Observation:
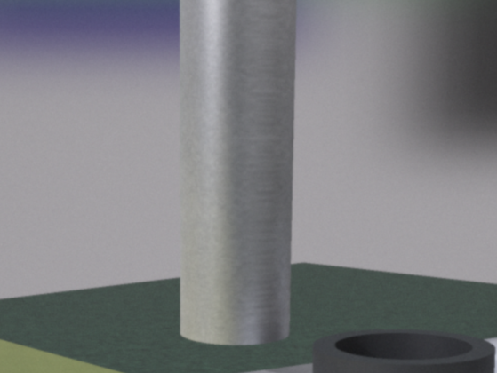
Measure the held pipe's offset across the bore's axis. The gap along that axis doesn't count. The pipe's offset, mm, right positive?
-36.7 mm
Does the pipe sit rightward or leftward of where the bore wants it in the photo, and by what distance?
Leftward, 36.7 mm
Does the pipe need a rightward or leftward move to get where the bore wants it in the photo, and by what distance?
Rightward, 36.7 mm
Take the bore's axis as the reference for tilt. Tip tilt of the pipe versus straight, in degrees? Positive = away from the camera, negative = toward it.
+1.6°
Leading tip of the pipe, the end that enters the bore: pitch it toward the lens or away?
Toward the lens
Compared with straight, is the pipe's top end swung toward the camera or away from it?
The top end is swung toward the camera.
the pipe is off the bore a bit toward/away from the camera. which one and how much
away, 10.9 mm
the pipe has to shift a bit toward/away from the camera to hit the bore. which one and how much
toward, 10.9 mm
